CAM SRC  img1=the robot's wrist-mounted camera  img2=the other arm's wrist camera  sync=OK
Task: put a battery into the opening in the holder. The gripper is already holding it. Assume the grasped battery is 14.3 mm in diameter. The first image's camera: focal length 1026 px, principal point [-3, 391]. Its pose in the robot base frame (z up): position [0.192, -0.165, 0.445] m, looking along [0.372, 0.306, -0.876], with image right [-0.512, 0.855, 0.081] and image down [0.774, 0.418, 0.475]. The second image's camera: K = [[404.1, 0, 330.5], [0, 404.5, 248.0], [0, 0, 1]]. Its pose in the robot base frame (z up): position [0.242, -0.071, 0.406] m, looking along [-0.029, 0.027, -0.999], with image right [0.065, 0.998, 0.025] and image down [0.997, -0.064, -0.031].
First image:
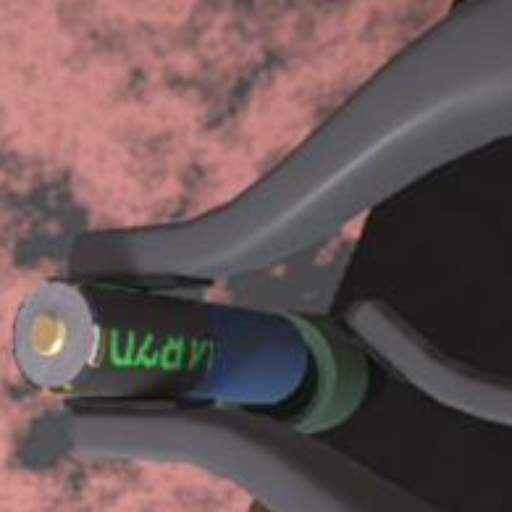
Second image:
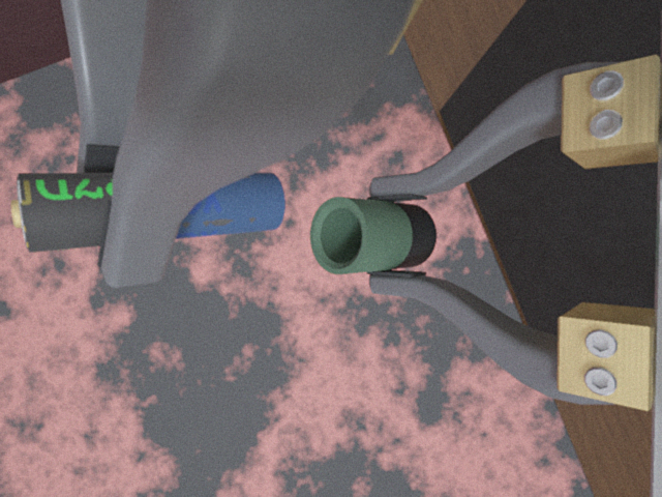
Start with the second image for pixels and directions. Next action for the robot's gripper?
Swing the battery's tail end 6° up in the image and 11° towards the camera, pivoting on its tip. Move the battery 8.8 mm down in the image and 3.5 mm away from the camera. Then push it straight in.
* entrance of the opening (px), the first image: [269, 375]
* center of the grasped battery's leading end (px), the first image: [266, 358]
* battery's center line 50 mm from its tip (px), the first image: [52, 334]
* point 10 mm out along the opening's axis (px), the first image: [250, 377]
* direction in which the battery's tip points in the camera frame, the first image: [0.71, 0.03, 0.71]
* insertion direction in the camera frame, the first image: [0.55, -0.04, 0.84]
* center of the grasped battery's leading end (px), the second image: [272, 201]
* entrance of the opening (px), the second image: [336, 235]
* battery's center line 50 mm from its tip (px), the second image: [21, 213]
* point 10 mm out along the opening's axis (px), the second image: [313, 235]
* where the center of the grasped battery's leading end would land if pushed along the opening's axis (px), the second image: [346, 206]
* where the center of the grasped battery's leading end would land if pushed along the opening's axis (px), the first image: [317, 356]
